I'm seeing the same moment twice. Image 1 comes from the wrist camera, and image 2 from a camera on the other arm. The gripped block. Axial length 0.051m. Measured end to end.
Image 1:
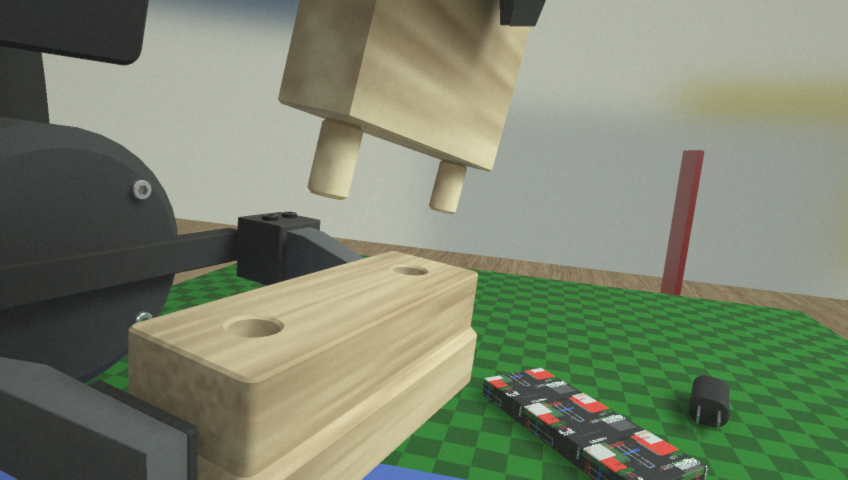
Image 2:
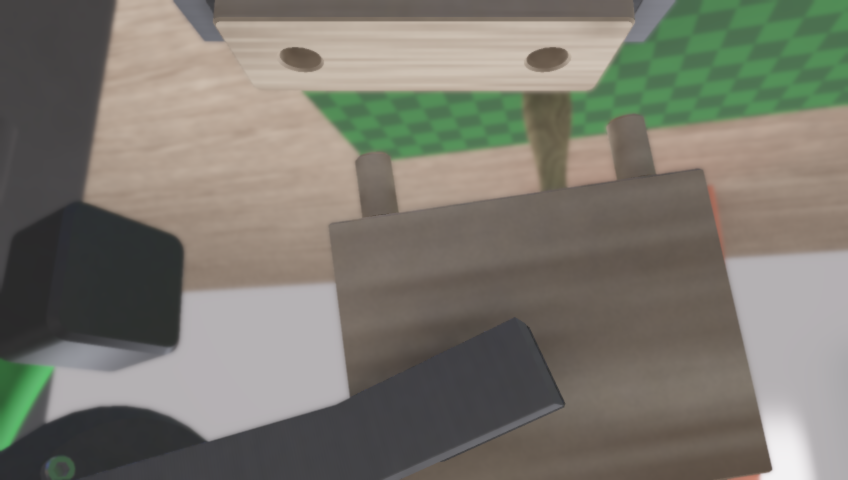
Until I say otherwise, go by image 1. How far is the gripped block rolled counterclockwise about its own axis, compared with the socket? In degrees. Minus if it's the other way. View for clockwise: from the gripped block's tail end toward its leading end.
+1
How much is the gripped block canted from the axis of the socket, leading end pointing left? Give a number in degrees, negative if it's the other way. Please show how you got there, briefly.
Leading end at (395, 205)
30 mm back along its center line: (439, 27)
If it were straight, that would be at (415, 17)
The difference has a component of 26.0 px right
At about 6.24 px/mm, that's 26.0 / 6.24 = 4.2 mm
Its tail end leans asin(4.2 / 30) = 8° that way, so its leading end points left
Answer: +8
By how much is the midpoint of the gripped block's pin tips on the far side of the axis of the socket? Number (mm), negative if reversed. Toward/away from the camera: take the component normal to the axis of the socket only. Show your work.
Image 1: leading end at (395, 205), socket at (347, 291)
Image 2: leading end at (498, 137), socket at (423, 60)
Let g be the gap along the axis, d the offset away from image 1's camera, and s the offset to the right in image 1
s ≈ 6.3 mm
In image 1 it looks 15.2 mm out along the axis: 0.95 g + 0.32 d - 0.01 s = 15.2
In image 2 it looks 11.3 mm across the axis (right is positive): 0.84 d + 0.54 s = 11.3
Solving: g = 12.9 mm, d = 9.4 mm
Answer: +9.4
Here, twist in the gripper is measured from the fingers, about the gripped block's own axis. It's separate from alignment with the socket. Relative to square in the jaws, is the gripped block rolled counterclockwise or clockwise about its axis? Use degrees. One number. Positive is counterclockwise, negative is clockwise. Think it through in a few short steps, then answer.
Across its leading end, its midline runs from (381, 201) to (408, 209)
Square in the fingers, that would run from (379, 201) to (410, 209)
So it's rolled about 25° clockwise
Answer: -25
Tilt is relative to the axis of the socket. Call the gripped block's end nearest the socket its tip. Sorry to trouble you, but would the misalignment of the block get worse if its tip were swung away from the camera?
No
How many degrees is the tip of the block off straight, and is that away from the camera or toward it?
5°, toward the camera
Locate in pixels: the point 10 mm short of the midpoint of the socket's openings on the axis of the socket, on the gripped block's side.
(353, 229)
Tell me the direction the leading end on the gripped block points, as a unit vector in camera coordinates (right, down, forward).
[-0.25, 0.96, 0.11]
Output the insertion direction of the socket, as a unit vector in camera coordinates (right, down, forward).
[-0.12, 0.97, 0.21]
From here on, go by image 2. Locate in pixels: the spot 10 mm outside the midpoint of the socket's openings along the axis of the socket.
(423, 119)
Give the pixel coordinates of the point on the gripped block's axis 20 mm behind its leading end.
(521, 267)
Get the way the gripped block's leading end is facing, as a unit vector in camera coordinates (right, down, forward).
[-0.15, -0.98, 0.14]
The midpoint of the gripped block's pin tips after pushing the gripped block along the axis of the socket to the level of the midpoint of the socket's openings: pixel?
(496, 60)
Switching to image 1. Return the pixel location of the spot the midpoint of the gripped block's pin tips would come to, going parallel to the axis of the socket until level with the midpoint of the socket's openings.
(387, 278)
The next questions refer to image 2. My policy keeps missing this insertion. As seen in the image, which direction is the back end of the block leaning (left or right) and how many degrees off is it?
Right, 8 degrees
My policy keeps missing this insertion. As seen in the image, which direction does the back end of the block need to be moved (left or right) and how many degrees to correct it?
Left, 8 degrees
